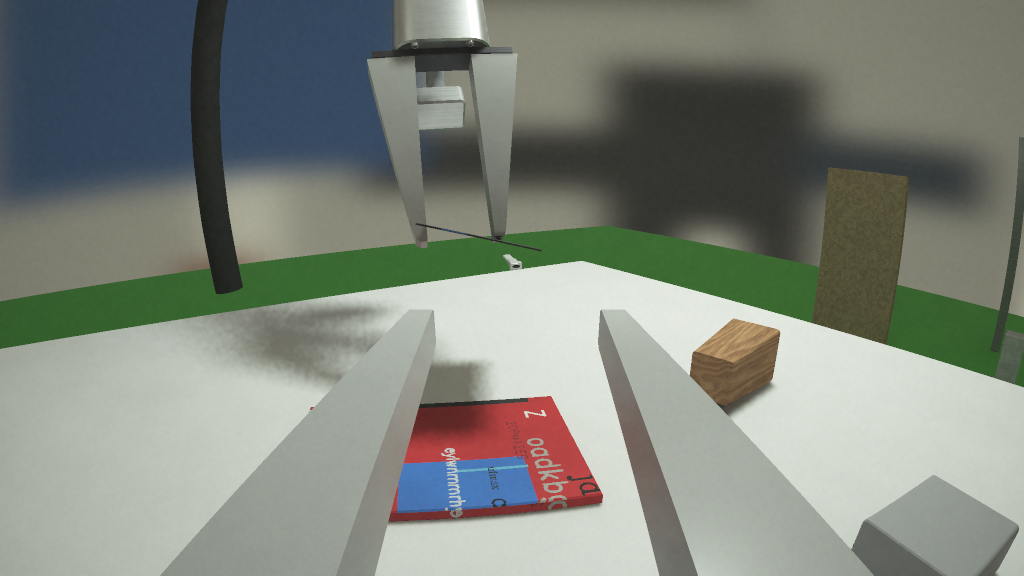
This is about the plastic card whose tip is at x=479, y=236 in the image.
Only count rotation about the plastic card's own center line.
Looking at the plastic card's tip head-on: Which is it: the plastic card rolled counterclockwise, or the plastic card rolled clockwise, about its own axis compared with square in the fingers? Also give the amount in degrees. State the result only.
Clockwise, 16.3°
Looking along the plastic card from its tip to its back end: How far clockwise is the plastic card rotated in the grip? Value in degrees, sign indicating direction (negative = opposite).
16.3
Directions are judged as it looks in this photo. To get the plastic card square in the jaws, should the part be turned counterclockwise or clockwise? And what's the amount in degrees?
Counterclockwise, 16.3°
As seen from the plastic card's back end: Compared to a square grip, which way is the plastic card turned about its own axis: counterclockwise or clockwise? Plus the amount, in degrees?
Counterclockwise, 16.3°
